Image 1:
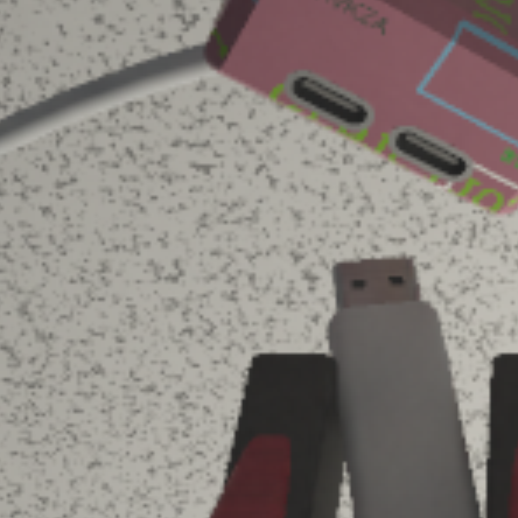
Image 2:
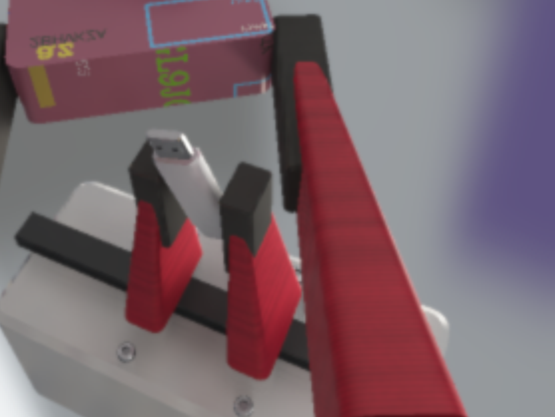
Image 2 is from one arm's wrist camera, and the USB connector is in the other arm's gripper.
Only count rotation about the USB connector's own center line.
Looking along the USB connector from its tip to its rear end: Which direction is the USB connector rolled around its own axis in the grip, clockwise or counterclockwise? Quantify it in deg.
7° counterclockwise
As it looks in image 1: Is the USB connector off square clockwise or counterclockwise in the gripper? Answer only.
clockwise
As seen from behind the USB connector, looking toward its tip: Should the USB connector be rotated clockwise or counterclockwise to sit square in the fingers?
counterclockwise
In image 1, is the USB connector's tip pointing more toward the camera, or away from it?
away
